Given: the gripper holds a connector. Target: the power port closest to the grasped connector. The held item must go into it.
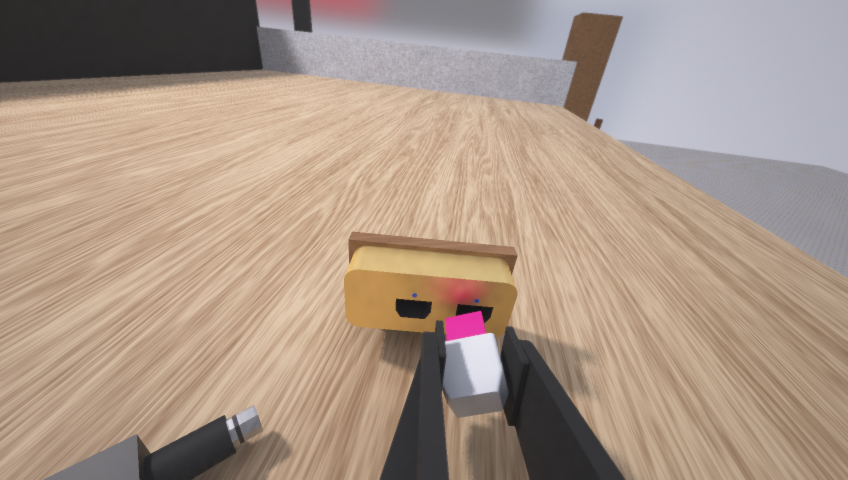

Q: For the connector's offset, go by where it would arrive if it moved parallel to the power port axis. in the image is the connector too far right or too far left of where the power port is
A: too far left

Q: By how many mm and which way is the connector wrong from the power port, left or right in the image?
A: 4 mm left

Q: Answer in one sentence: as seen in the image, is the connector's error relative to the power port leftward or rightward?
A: Its error is leftward.

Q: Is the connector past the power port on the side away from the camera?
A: No

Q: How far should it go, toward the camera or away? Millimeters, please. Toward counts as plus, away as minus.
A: -1 mm

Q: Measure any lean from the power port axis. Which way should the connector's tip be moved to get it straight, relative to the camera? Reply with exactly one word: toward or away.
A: toward

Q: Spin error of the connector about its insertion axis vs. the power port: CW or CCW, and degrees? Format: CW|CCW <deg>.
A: CCW 21
